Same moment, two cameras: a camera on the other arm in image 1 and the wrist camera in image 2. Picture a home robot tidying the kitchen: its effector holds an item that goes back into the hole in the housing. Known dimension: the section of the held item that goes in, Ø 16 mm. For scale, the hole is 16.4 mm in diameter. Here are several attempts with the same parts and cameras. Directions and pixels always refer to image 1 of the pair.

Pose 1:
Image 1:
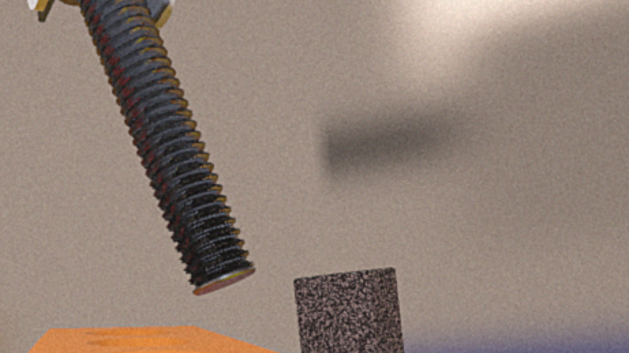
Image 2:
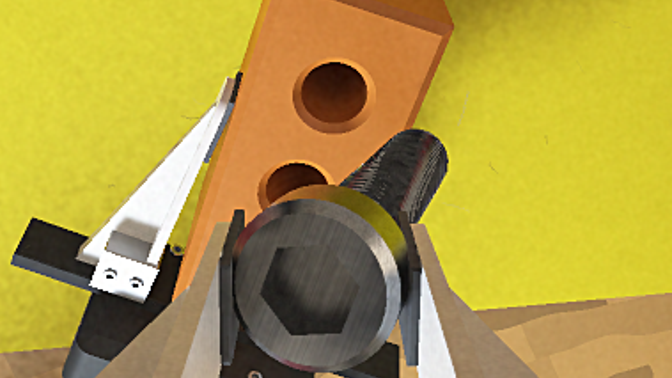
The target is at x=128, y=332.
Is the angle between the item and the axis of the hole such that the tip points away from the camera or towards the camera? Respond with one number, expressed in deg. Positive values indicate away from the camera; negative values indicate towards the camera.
-8

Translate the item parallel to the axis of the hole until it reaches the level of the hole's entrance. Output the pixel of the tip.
x=226, y=331

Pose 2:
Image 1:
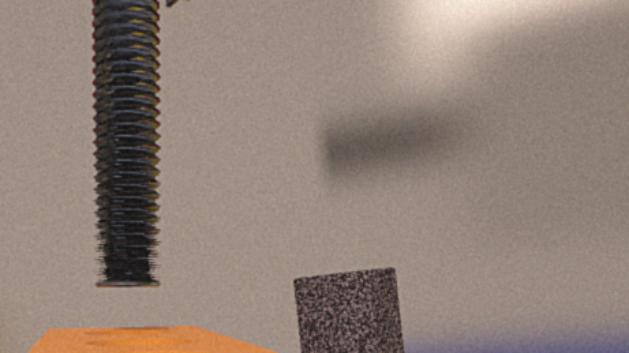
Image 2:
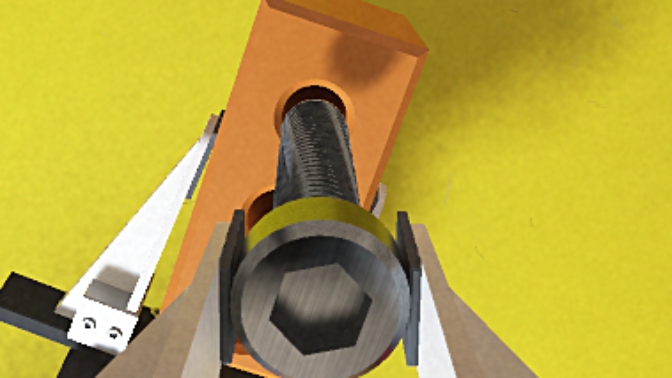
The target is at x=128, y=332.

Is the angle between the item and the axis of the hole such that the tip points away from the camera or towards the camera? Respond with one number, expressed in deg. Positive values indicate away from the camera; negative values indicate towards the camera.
0

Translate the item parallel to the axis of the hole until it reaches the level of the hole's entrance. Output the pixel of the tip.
x=128, y=332

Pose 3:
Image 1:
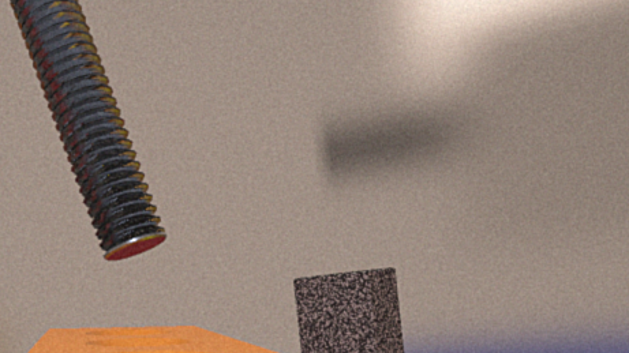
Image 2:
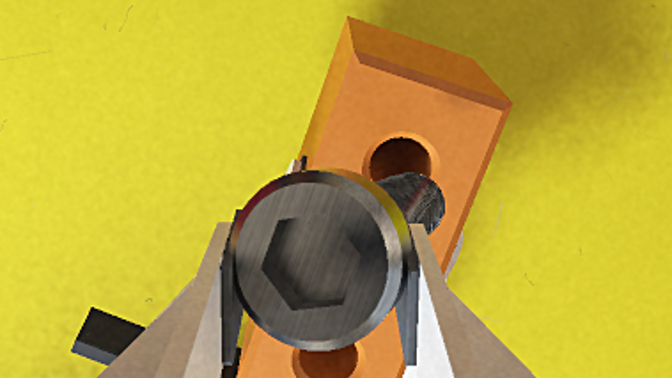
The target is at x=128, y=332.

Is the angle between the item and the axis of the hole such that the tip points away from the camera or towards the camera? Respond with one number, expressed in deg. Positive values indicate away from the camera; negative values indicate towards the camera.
-8

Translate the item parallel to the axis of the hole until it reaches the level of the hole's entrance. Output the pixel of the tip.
x=137, y=332

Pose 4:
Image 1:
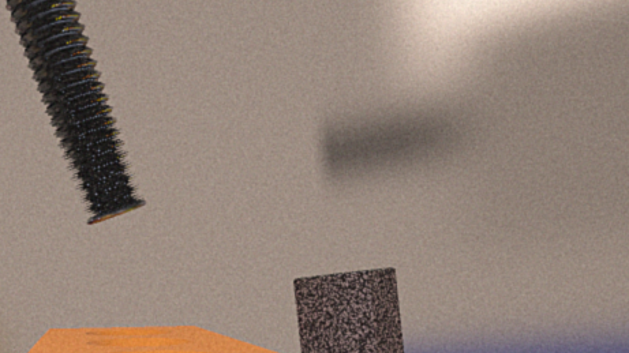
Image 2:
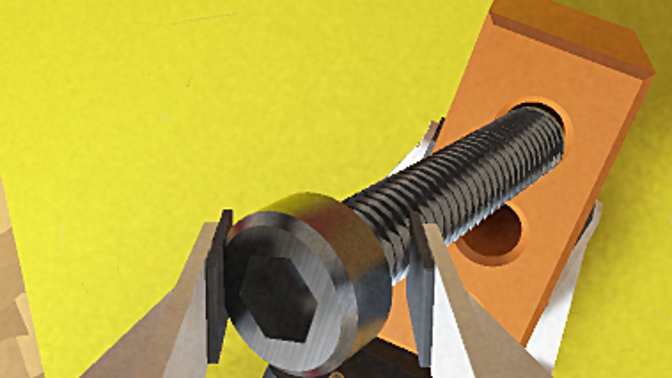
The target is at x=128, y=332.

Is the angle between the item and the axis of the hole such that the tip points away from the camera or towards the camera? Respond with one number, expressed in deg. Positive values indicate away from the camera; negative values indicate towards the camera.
8

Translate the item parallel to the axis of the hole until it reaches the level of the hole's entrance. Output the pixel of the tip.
x=119, y=331

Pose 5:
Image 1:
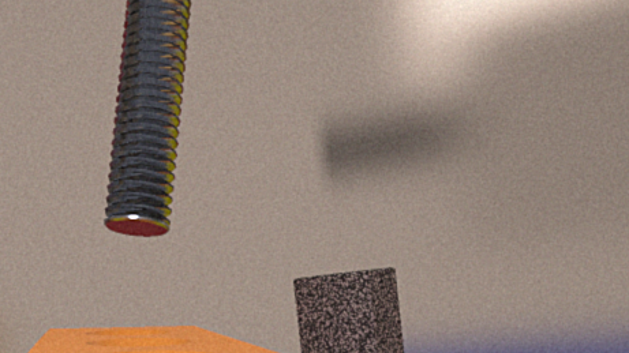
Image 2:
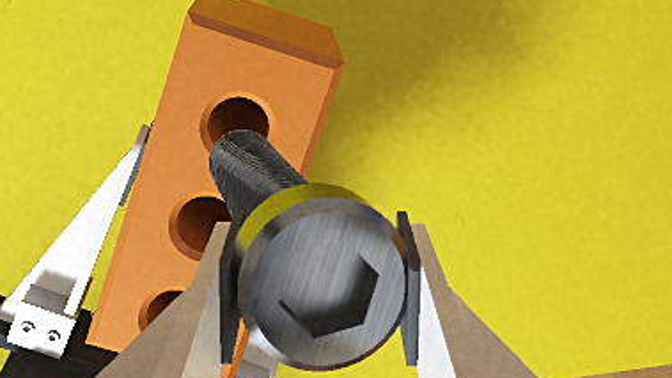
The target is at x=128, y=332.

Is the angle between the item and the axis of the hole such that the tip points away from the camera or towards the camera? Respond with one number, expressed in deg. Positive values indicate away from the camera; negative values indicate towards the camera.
-9

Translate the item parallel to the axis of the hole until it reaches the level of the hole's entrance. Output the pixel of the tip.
x=138, y=332

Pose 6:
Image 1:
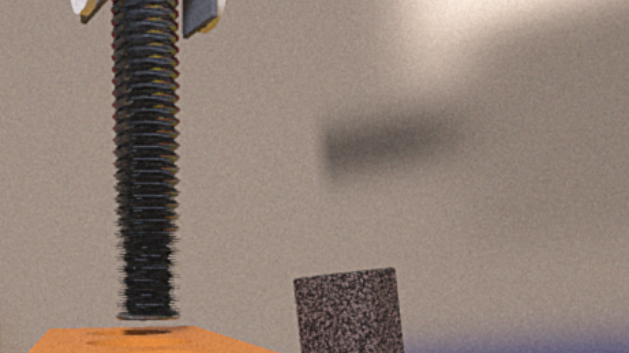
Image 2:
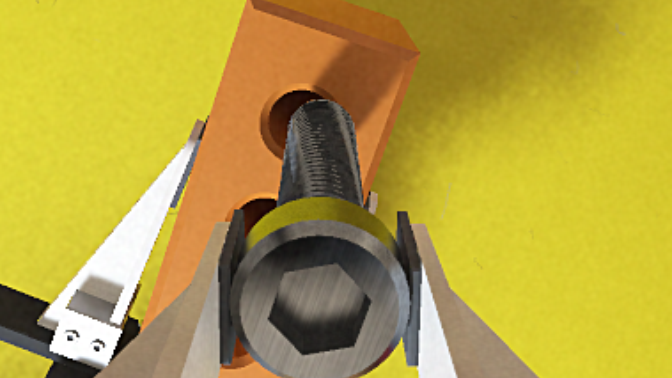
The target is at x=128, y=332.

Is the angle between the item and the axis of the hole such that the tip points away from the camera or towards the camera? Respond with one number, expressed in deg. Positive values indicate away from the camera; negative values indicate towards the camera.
1

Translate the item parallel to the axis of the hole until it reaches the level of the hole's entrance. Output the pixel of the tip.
x=148, y=331
